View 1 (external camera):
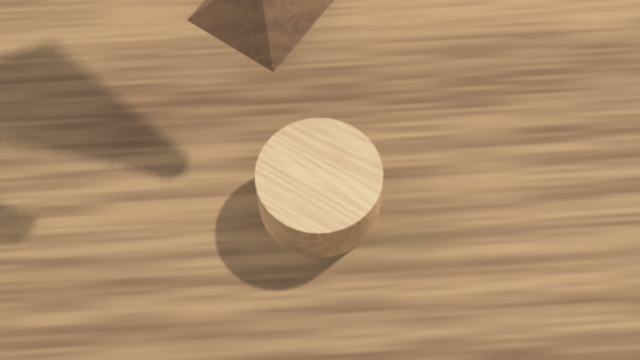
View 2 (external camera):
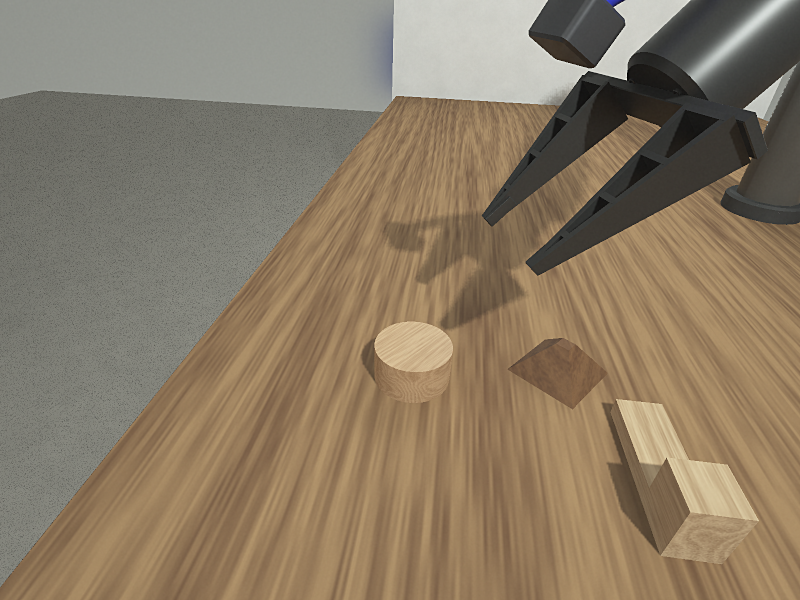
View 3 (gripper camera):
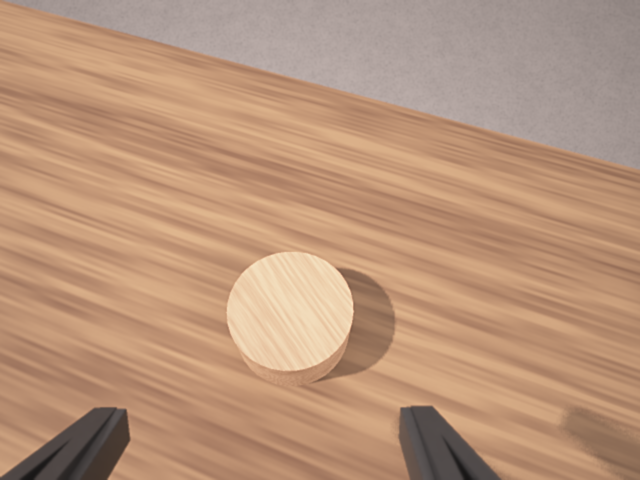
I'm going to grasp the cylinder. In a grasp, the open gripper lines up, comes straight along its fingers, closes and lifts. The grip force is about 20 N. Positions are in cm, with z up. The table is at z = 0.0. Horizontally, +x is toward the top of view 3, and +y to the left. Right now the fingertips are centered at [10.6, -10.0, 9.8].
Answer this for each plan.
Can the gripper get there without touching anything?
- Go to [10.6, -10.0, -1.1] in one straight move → No.
